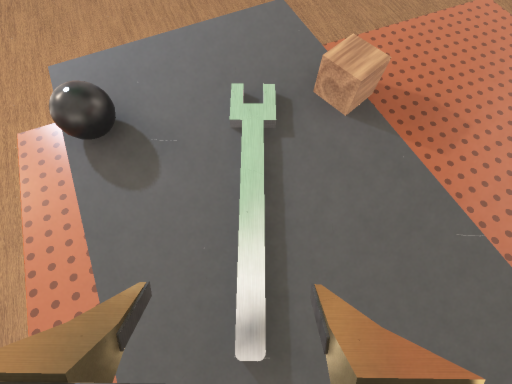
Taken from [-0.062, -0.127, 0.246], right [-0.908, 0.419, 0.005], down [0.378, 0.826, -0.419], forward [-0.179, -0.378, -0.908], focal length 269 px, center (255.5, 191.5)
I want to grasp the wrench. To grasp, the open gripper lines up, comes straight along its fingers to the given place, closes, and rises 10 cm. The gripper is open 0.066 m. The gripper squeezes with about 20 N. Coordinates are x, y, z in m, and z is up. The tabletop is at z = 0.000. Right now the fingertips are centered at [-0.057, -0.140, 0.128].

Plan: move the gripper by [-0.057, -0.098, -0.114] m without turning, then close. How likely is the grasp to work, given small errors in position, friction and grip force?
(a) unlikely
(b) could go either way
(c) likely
b

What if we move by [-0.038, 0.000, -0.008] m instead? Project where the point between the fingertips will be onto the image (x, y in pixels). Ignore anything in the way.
[307, 254]

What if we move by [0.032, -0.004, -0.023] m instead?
[168, 316]

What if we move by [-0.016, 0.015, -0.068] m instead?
[271, 311]

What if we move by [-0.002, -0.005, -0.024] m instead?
[234, 282]

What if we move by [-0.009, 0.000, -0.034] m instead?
[251, 287]

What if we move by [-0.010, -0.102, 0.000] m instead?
[177, 108]

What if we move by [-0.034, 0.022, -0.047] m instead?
[307, 308]
